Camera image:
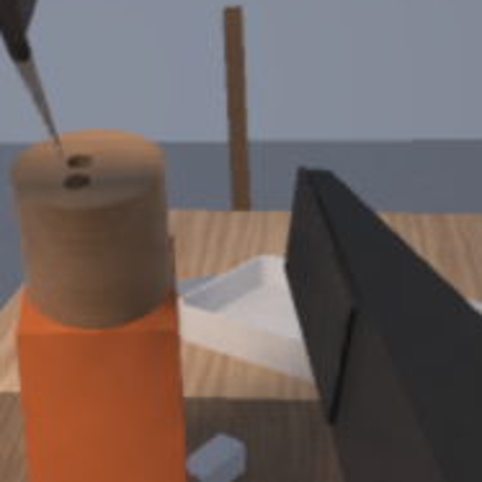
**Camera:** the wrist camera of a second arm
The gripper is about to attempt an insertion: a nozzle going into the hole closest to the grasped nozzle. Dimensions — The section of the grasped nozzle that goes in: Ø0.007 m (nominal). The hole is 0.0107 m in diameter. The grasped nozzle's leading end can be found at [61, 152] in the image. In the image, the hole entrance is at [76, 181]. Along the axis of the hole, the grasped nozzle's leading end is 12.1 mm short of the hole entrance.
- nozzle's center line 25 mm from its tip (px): [42, 108]
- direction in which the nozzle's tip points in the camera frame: [0.24, 0.68, 0.69]
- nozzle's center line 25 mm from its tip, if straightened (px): [53, 92]
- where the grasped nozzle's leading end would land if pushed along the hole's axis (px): [64, 180]
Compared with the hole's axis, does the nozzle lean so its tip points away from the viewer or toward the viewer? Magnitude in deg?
away, 19°
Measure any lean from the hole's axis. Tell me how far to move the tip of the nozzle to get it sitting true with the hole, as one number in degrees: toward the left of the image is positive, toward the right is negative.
10°
